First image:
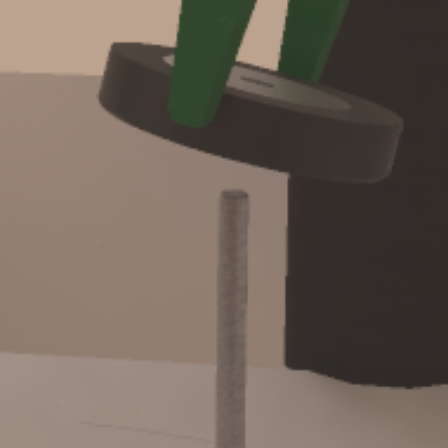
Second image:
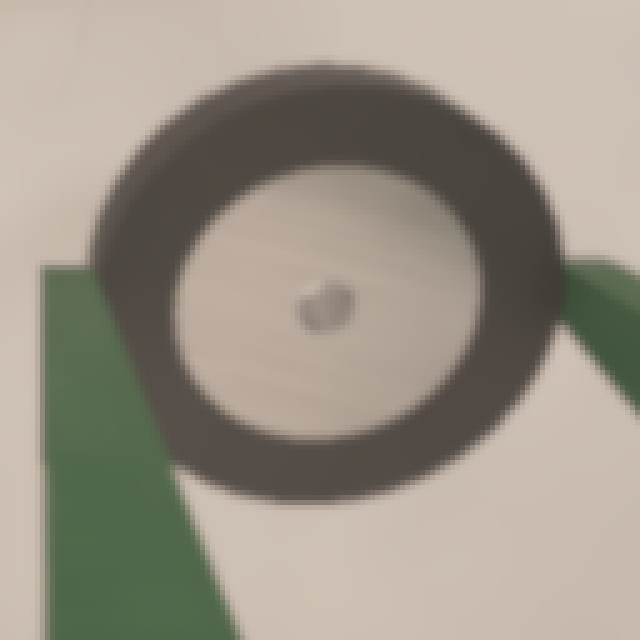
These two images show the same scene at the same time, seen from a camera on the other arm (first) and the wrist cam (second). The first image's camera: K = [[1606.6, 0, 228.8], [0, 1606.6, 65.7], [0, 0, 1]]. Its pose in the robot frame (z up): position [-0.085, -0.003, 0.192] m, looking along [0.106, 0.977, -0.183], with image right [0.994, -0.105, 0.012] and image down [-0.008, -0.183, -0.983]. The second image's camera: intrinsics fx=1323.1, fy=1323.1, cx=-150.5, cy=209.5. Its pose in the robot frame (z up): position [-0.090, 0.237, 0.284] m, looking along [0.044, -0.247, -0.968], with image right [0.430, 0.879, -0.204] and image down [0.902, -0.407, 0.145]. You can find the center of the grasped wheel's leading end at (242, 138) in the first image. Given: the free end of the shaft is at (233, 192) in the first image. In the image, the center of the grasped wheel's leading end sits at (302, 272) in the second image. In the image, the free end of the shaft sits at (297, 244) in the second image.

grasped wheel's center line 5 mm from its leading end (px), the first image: (250, 107)
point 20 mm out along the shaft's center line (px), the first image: (235, 68)
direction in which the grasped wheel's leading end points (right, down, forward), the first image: [-0.25, 0.96, 0.11]
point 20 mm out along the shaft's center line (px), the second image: (321, 278)
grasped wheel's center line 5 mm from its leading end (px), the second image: (315, 291)
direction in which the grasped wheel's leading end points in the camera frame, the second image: [0.05, -0.34, 0.94]
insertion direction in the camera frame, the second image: [0.20, -0.15, 0.97]
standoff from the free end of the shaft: 9.0 mm
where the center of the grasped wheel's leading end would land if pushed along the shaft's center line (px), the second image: (292, 257)
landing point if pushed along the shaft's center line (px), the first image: (241, 193)

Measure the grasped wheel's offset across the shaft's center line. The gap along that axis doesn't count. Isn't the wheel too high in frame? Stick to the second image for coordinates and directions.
No

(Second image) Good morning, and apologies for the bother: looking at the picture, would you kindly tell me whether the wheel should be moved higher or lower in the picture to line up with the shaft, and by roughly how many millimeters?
Higher, by 1.6 mm

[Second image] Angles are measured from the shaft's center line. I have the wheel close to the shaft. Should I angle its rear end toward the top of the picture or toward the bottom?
Top

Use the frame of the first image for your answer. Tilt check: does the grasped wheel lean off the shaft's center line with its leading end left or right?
left

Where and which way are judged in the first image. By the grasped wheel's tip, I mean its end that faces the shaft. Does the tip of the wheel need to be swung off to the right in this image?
Yes.

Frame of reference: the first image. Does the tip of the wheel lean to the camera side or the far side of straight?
It leans to the camera side, by 4°.

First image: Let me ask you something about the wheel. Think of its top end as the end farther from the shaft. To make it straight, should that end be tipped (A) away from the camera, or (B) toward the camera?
B
